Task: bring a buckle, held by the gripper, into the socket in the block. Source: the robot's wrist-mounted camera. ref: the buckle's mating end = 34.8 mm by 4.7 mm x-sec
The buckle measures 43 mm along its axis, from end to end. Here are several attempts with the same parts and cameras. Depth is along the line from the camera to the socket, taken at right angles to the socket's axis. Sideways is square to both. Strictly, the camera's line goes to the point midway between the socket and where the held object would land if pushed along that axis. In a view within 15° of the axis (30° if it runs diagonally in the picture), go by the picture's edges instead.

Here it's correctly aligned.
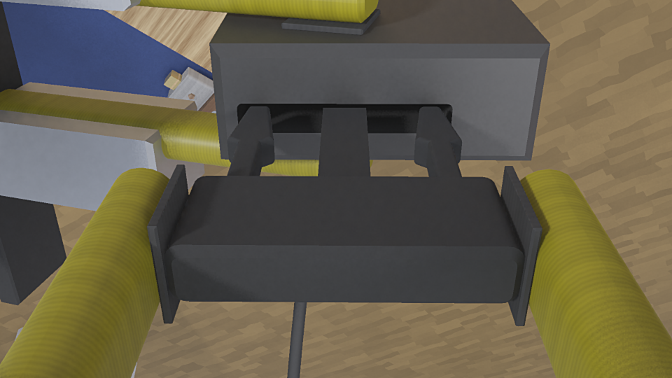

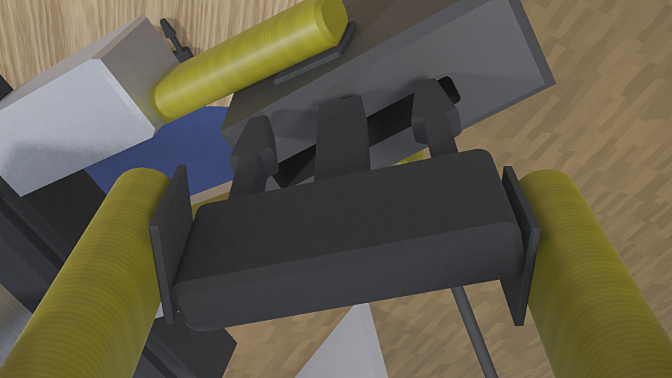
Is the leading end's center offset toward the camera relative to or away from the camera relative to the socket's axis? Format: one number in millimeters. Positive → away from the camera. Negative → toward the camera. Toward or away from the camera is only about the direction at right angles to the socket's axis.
-6.0

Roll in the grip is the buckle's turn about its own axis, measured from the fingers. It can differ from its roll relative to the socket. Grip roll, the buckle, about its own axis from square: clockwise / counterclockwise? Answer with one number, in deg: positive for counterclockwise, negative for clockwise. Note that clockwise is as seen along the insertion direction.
13
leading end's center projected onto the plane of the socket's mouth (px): (343, 104)

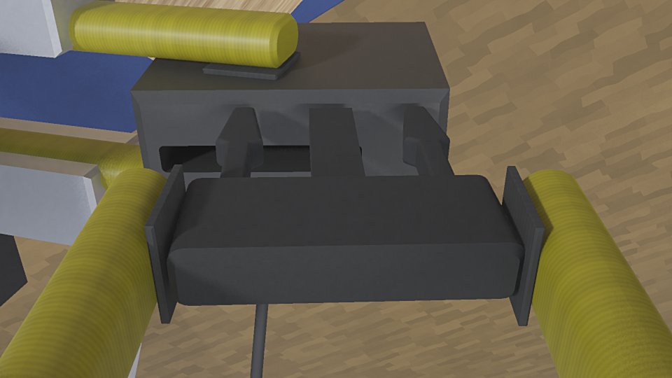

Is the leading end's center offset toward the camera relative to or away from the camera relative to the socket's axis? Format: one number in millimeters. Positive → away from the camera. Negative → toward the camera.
-10.7

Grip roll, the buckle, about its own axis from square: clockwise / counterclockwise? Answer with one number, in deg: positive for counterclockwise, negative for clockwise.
-1
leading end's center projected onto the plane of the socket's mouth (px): (330, 113)

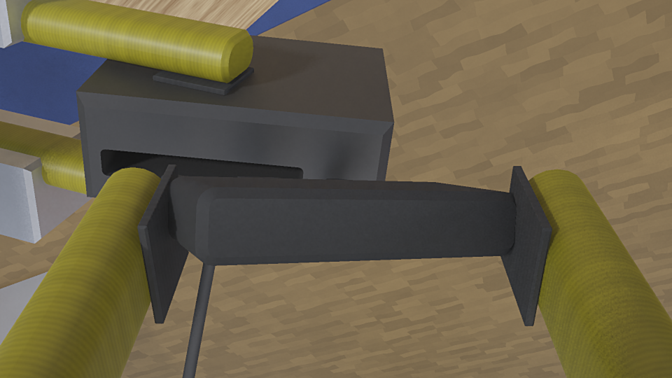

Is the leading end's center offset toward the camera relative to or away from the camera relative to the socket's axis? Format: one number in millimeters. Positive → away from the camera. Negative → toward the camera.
-3.8

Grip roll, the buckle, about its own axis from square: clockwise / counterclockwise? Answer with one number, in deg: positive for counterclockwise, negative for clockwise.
-3
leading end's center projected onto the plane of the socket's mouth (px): (261, 170)

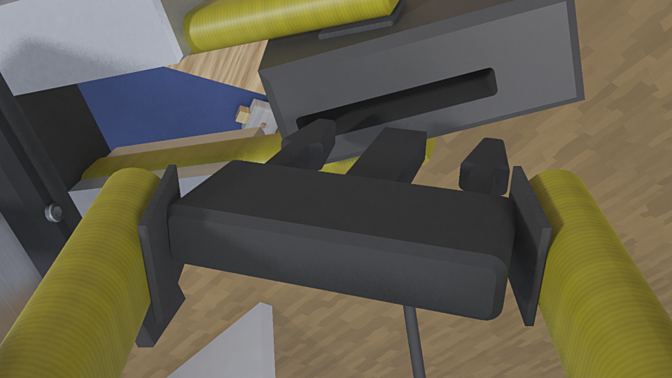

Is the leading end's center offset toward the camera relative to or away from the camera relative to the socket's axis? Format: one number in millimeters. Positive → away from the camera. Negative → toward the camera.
2.7

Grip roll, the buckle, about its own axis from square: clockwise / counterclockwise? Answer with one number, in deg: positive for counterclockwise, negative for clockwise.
-1
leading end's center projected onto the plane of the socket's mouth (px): (401, 119)

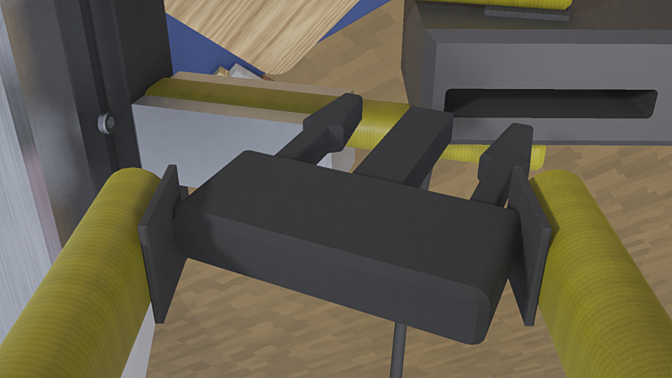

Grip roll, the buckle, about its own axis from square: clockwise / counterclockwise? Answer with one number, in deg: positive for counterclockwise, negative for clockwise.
0
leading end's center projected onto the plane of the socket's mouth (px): (427, 105)

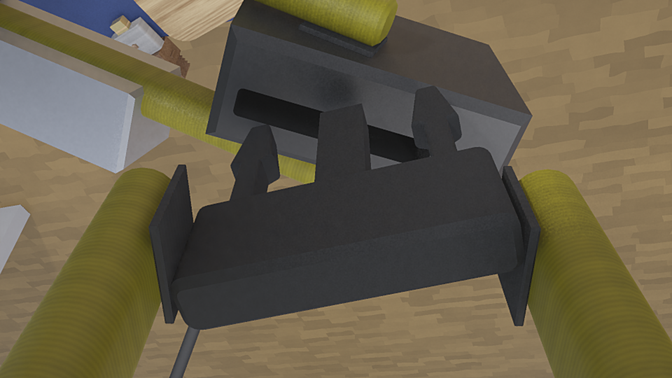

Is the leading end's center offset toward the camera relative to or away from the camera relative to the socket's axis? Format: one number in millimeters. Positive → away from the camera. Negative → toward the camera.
-4.1

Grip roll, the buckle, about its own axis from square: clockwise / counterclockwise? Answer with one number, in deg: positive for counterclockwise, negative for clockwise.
14
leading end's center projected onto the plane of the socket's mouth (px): (344, 107)

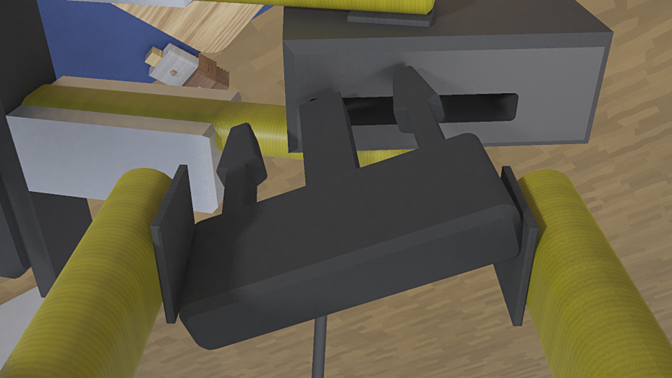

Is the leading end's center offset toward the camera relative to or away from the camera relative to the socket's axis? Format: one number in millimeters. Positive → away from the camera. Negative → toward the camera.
-5.1

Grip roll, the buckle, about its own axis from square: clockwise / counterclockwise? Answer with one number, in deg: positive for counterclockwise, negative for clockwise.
19
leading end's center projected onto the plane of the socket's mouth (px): (323, 102)
